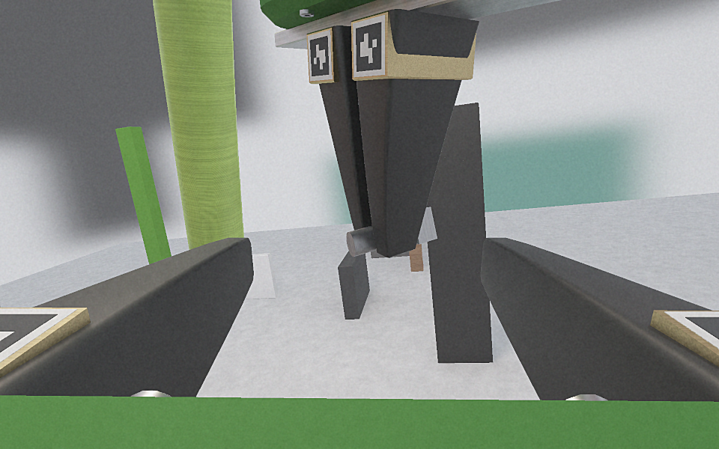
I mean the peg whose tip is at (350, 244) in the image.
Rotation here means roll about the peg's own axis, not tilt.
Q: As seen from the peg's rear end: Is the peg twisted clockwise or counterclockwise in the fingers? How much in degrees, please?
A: 19° clockwise
